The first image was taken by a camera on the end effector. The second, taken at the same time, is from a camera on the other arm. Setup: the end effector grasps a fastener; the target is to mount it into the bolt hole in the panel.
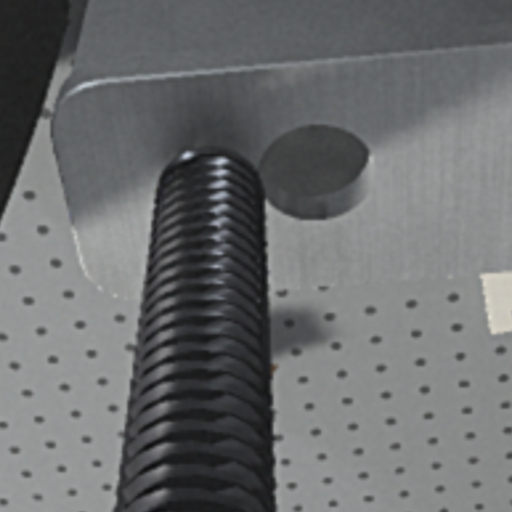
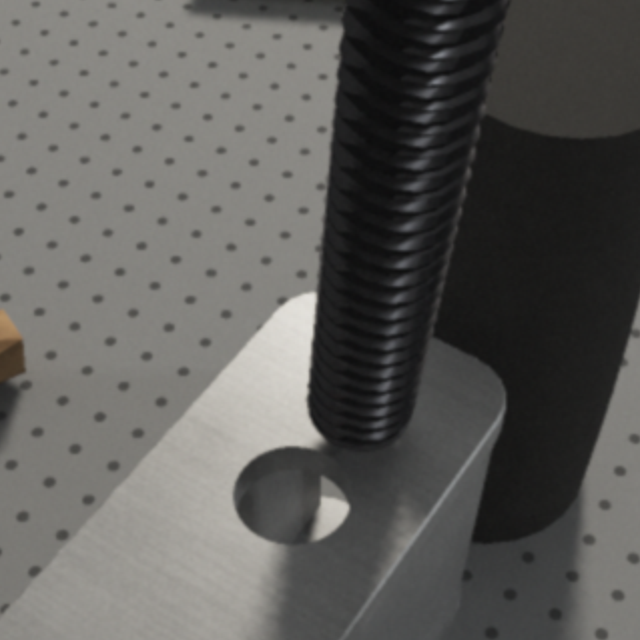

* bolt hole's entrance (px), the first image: [316, 174]
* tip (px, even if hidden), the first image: [210, 191]
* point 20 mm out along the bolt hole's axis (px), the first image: [325, 261]
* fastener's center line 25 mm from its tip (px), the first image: [205, 298]
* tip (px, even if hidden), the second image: [359, 410]
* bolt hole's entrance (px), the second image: [292, 494]
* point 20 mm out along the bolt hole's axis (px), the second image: [289, 409]
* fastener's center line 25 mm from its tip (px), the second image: [377, 296]
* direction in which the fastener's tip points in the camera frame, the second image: [-0.08, 0.47, 0.88]
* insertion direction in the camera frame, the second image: [-0.02, 0.50, 0.86]
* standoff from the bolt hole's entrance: 5 mm
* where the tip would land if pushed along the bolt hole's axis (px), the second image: [358, 428]
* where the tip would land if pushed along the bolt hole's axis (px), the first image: [211, 173]
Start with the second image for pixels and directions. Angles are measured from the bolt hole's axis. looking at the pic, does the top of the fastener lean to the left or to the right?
right
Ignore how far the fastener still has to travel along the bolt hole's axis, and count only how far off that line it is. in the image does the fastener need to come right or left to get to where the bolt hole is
left
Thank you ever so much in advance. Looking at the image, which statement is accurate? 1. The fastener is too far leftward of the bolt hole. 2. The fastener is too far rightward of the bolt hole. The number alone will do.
2
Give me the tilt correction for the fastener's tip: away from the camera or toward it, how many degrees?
Toward the camera, 2°
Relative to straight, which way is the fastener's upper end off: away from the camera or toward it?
Its upper end is off toward the camera.
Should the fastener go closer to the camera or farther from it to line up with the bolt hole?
Closer
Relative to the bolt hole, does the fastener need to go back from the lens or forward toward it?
Forward toward the lens, 12 mm.
